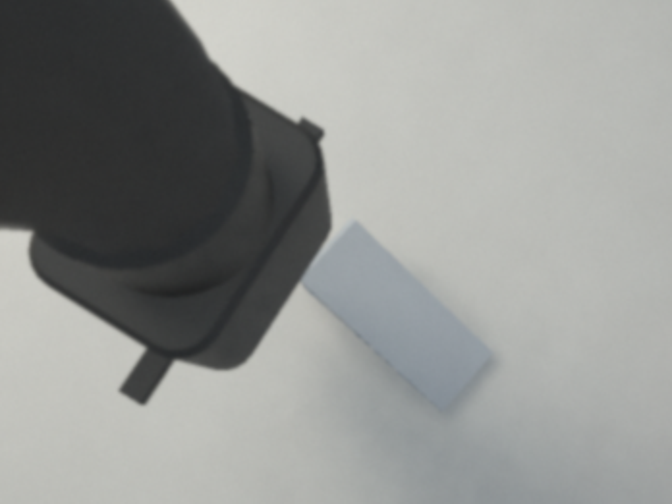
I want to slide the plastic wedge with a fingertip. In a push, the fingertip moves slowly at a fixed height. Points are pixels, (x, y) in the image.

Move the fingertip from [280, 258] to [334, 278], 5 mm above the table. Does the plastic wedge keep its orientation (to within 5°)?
Yes
